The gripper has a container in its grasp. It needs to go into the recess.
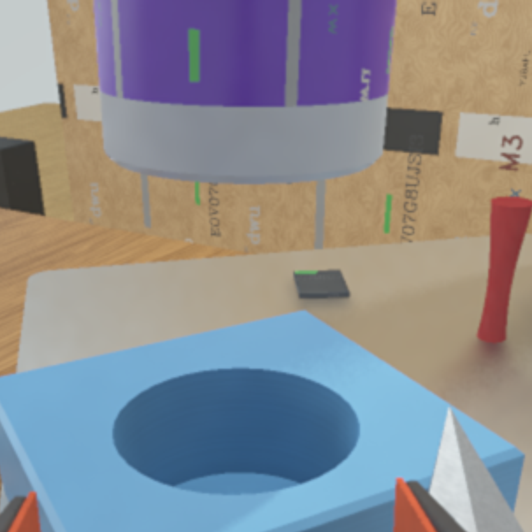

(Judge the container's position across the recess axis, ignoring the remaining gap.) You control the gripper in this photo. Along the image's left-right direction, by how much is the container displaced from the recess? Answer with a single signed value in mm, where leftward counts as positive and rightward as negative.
-3.1 mm

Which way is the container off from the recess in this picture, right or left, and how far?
Right, 3.1 mm

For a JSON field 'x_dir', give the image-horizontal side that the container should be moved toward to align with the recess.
left

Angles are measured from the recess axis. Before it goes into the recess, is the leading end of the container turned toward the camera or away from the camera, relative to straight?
toward

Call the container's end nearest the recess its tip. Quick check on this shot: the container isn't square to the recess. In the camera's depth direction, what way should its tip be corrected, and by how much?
Away from the camera, 1.7°

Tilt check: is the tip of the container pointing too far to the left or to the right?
left

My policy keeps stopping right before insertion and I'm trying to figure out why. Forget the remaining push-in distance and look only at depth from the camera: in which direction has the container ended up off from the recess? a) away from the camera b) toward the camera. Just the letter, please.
a

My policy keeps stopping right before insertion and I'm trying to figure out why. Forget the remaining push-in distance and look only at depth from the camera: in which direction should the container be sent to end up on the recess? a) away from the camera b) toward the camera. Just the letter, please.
b

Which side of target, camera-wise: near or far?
Far.
